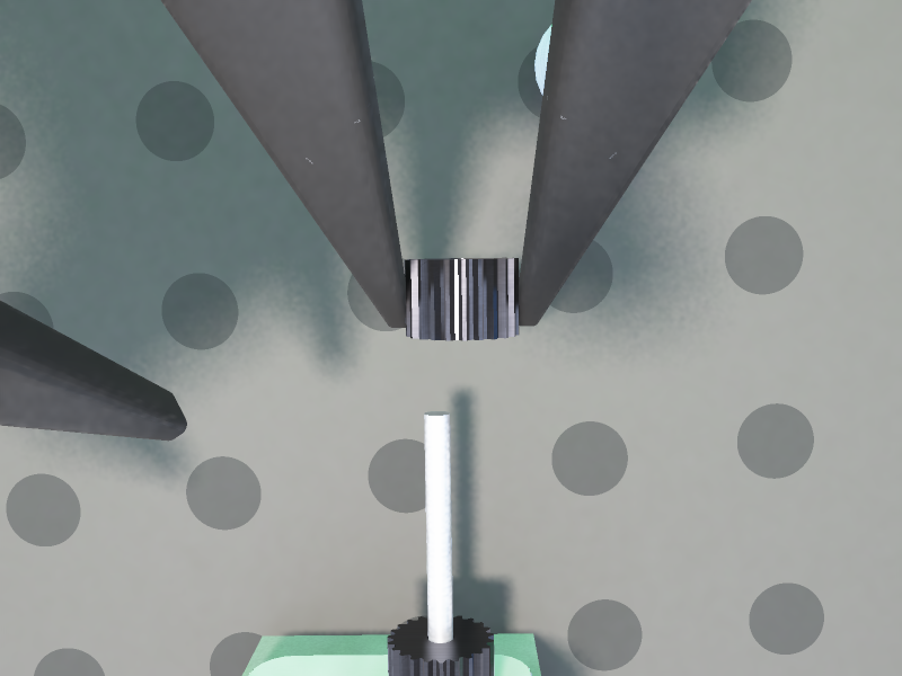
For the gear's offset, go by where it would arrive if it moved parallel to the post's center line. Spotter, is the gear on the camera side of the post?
Yes
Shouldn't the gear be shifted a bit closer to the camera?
No
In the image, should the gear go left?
Yes
